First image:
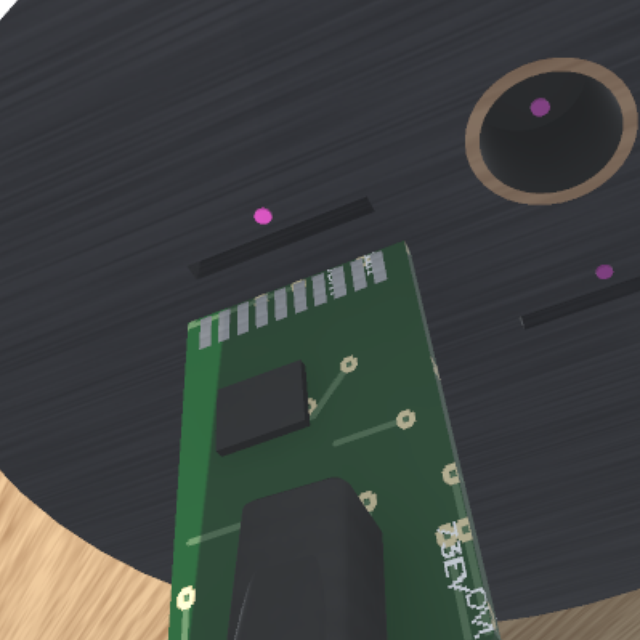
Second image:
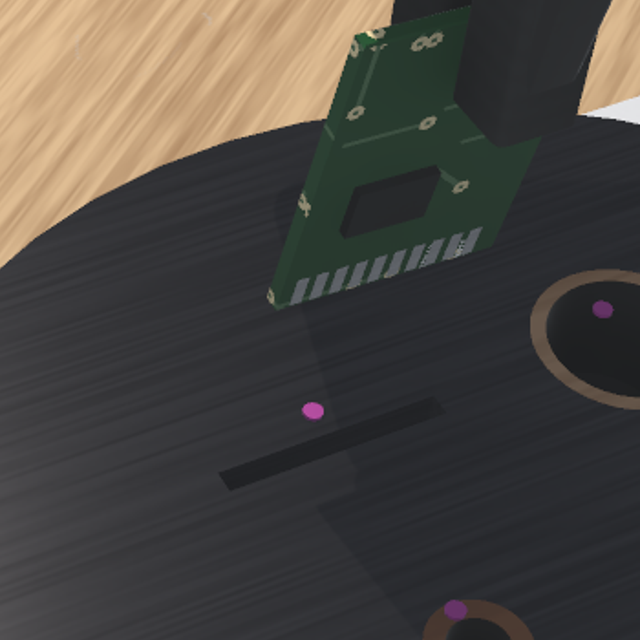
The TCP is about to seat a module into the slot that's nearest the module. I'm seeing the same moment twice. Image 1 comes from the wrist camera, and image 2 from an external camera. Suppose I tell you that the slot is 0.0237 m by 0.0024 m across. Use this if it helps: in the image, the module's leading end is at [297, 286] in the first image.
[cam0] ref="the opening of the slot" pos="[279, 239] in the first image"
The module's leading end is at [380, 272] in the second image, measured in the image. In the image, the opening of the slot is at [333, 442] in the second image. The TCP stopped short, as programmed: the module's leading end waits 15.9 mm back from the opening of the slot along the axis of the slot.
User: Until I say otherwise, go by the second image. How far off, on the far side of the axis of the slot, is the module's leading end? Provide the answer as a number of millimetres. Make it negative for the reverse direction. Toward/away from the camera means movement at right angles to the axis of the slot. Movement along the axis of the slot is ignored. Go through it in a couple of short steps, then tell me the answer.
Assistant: The second image: leading end at [380, 272], slot at [333, 442]
The first image: leading end at [297, 286], slot at [279, 239]
Let g be the gap along the axis, d the offset away from the second image's camera, and s the offset to the right in the second image
s ≈ 1.0 mm
In the second image it looks 16.0 mm out along the axis: 0.65 g + 0.76 d = 16.0
In the first image it looks 4.3 mm out along the axis: 0.63 g - 0.77 d + 0.12 s = 4.3
Solving: g = 15.8 mm, d = 7.5 mm
Answer: 7.5
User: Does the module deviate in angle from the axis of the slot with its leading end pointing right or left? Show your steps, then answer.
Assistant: Leading end at [380, 272]
20 mm back along its center line: [438, 126]
If it were straight, that would be at [416, 107]
The difference has a component of 26.1 px right
At about 12.03 px/mm, that's 26.1 / 12.03 = 2.2 mm
Its tail end leans asin(2.2 / 20) = 6° that way, so its leading end points left
Answer: Left
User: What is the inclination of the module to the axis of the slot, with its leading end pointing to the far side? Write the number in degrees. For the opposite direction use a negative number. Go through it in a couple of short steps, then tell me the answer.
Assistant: If it were straight, the module would be seen about 45° from end-on
It's seen about 41° from end-on
Its tail end leans 45 - 41 = 4° to the near side, so its leading end points to the far side
Answer: 4
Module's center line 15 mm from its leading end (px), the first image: [307, 424]
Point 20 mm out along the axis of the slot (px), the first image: [268, 370]
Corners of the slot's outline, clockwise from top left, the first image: [186, 266], [366, 196], [375, 211], [196, 279]
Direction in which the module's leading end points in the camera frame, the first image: [-0.10, -0.59, 0.80]
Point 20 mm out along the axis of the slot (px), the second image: [364, 297]
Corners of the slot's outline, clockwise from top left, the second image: [217, 472], [433, 395], [446, 413], [229, 491]
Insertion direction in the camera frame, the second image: [-0.03, 0.64, 0.76]
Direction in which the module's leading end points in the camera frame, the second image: [-0.11, 0.56, 0.82]
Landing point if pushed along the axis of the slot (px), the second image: [356, 387]
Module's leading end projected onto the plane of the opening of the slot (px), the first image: [301, 190]
